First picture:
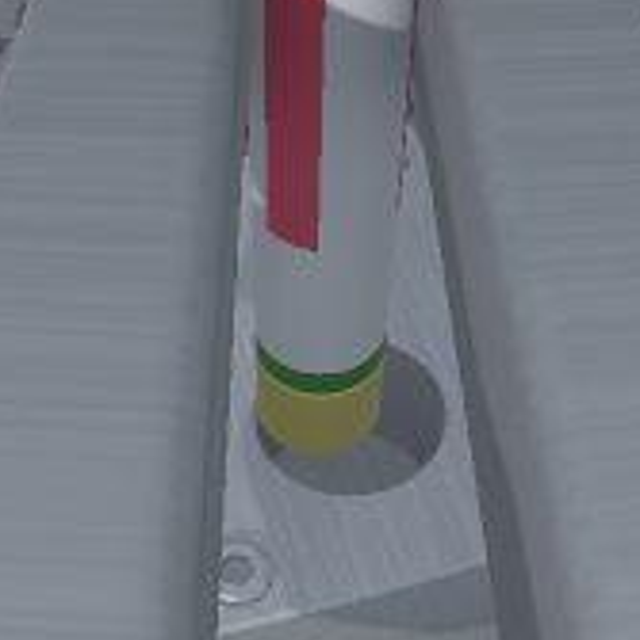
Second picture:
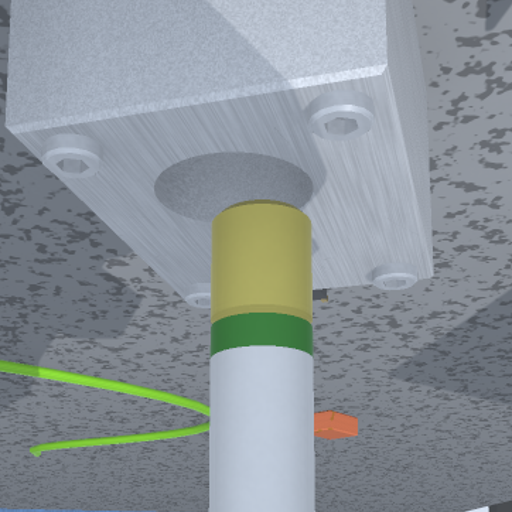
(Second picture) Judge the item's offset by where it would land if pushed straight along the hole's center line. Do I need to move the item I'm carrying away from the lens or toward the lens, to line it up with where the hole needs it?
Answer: I need to move it away from the lens.

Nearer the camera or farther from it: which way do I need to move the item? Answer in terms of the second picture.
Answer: Farther from it.

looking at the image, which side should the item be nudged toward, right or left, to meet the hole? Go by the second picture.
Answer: left
